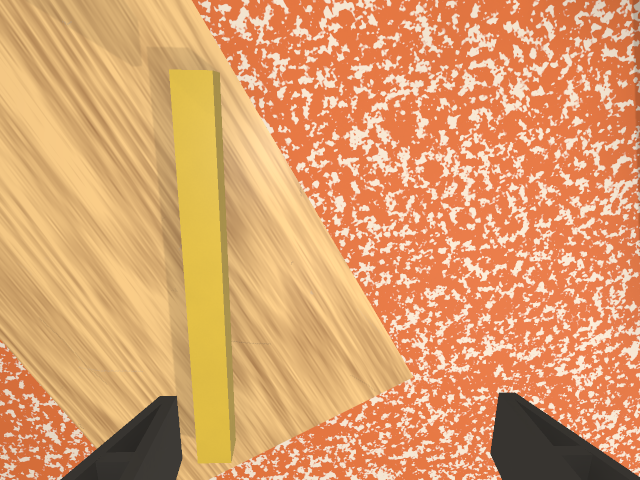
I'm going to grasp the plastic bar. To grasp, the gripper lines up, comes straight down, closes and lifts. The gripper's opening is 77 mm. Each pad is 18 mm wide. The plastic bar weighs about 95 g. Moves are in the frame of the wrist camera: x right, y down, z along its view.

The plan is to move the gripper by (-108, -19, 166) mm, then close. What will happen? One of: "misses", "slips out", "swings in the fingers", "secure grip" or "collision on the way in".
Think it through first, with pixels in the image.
Open fingertips: (83, 283) and (212, 283)
Their height above the table: 5 mm
Way in: a finger hits the plastic bar at (208, 308).
Answer: collision on the way in
